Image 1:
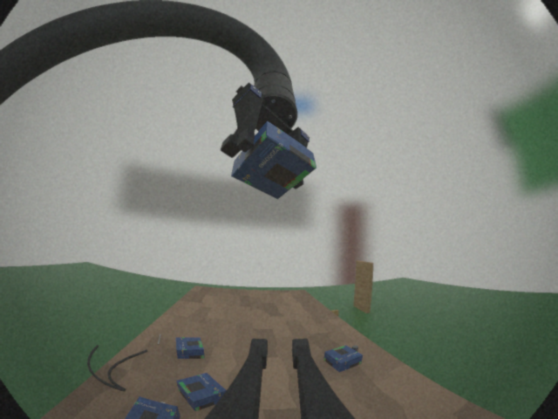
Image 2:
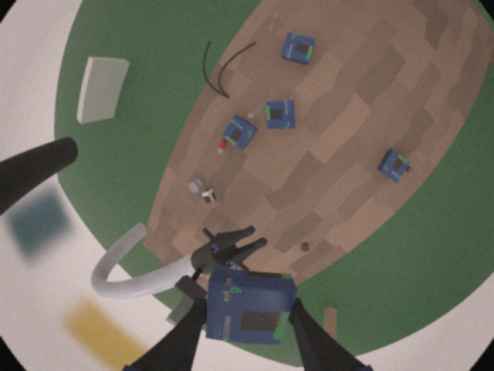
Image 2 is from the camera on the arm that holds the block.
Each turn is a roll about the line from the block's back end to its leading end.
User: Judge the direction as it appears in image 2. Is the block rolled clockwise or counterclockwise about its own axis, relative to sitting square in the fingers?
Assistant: Clockwise
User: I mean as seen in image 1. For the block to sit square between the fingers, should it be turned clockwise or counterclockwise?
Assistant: Clockwise
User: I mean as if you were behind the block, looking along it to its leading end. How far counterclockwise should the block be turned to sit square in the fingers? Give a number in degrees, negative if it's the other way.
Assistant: 7.5
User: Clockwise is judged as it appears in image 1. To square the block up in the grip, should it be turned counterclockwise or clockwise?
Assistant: Clockwise
